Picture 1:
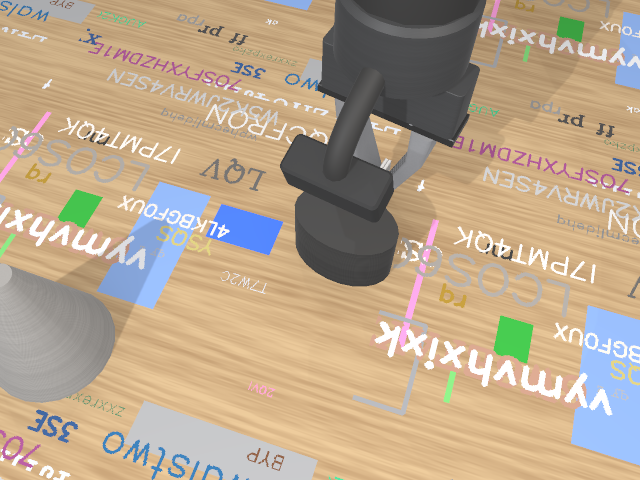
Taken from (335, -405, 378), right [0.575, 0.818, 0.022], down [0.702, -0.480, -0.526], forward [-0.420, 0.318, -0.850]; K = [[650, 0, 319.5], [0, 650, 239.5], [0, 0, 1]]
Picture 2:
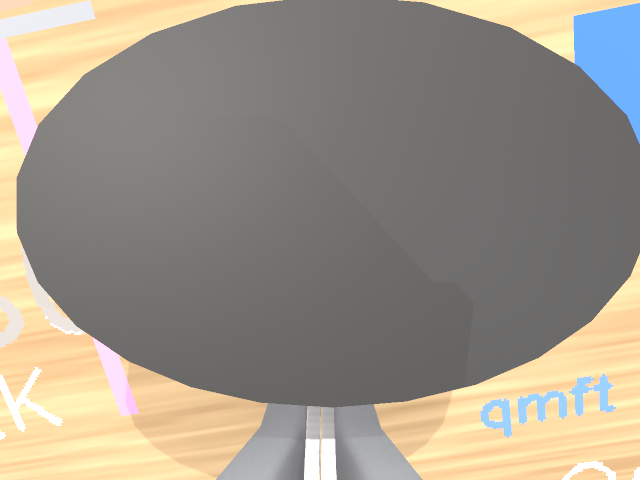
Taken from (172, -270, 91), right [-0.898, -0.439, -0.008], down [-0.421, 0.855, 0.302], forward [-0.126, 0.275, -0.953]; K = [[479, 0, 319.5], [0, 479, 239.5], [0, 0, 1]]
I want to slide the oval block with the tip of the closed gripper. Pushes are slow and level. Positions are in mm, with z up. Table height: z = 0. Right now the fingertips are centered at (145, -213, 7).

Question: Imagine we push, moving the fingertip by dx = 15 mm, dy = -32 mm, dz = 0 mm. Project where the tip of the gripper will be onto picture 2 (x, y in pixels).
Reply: (325, 240)

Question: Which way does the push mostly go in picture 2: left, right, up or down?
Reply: up

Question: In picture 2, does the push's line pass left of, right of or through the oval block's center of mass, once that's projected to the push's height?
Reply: Through it

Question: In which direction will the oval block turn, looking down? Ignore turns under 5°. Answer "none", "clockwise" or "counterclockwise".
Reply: none

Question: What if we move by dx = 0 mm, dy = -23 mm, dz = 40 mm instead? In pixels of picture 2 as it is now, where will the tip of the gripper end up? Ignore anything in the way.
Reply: (406, 472)

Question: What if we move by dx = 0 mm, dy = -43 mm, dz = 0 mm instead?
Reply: (423, 226)
